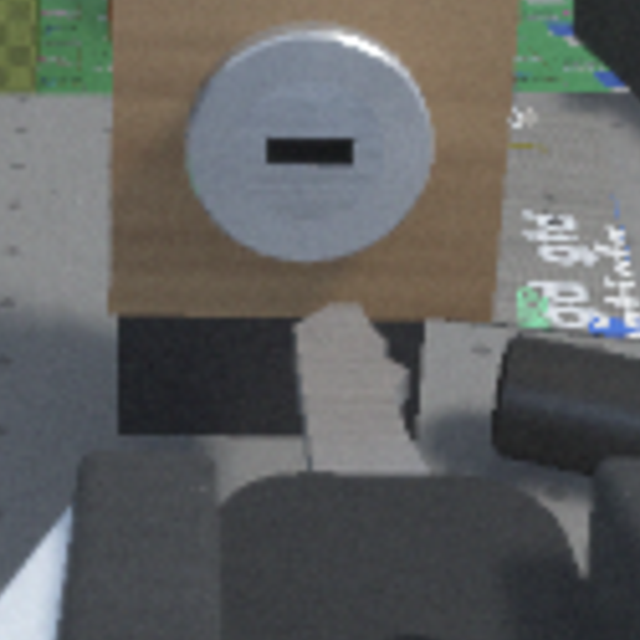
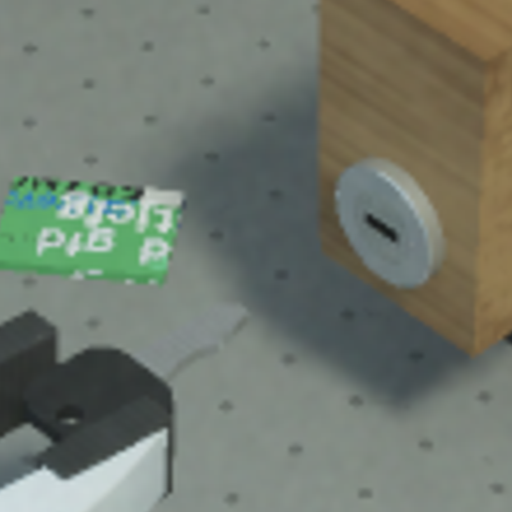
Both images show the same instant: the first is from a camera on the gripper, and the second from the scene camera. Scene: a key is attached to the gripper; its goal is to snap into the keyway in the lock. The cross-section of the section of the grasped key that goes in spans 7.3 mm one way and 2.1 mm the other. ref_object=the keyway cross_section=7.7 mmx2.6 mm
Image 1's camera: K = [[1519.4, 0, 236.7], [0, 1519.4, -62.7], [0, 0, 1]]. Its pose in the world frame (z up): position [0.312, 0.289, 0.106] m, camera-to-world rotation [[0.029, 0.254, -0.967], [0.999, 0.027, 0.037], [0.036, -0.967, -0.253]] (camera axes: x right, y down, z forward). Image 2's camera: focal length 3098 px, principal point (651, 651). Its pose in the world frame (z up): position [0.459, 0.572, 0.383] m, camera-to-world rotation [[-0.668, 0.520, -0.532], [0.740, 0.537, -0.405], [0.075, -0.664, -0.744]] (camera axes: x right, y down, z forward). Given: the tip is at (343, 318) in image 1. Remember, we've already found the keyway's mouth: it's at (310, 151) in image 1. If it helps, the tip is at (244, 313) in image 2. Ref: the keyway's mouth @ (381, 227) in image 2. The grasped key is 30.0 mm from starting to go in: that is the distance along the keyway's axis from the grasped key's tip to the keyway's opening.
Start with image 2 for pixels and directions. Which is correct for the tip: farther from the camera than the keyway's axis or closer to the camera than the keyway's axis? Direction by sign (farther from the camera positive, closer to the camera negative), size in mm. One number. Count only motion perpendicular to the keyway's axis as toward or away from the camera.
0
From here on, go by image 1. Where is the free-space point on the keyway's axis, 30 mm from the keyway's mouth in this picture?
(343, 319)
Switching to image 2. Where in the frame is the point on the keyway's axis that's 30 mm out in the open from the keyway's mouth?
(244, 313)
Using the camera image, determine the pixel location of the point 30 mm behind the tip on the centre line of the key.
(97, 405)
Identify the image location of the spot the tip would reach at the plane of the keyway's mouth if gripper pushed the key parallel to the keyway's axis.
(382, 227)
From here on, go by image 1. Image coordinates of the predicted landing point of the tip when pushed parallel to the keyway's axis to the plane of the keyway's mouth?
(310, 150)
